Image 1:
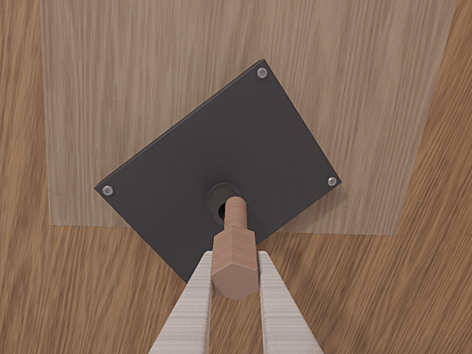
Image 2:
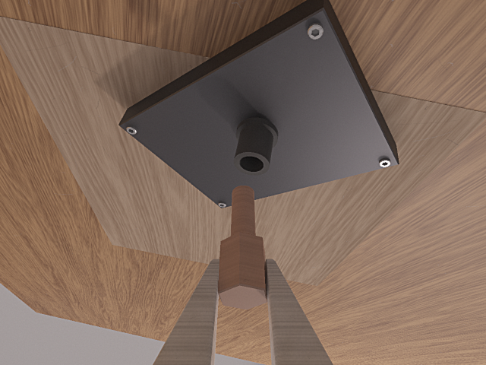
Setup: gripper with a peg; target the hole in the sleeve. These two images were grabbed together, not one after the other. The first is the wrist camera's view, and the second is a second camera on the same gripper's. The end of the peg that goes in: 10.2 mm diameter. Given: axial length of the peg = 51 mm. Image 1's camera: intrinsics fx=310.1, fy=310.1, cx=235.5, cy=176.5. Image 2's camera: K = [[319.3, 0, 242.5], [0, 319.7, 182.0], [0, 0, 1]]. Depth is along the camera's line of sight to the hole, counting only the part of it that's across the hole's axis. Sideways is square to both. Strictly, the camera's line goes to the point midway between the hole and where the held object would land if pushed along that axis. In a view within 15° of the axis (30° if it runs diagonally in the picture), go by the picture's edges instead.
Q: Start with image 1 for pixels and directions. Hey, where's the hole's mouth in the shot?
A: [228, 211]
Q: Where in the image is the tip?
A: [235, 205]
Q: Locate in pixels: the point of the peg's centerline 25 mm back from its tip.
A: [235, 236]
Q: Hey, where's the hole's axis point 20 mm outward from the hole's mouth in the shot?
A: [234, 227]
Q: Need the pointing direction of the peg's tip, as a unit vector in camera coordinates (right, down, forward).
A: [0.00, -0.45, 0.89]
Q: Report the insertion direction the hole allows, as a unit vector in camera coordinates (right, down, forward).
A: [-0.16, -0.27, 0.95]
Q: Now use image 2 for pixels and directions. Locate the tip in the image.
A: [243, 193]
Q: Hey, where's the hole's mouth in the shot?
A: [251, 164]
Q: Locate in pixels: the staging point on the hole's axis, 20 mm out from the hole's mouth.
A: [244, 200]
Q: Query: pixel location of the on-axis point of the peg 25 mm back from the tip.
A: [243, 237]
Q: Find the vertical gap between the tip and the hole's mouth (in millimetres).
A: 11.4
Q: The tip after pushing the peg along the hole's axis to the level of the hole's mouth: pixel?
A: [247, 173]
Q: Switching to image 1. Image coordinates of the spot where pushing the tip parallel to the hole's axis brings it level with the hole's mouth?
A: [232, 197]
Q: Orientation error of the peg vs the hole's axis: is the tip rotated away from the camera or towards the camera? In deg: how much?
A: 7° towards
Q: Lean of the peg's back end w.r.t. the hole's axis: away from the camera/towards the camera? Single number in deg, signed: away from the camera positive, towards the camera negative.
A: 7
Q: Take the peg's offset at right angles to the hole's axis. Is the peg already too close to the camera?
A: Yes
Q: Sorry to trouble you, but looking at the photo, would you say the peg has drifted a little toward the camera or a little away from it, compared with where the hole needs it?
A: toward
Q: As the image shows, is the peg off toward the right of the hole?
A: Yes
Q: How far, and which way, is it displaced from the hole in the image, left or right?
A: 4.6 mm right
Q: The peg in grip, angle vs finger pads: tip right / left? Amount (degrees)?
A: 0°
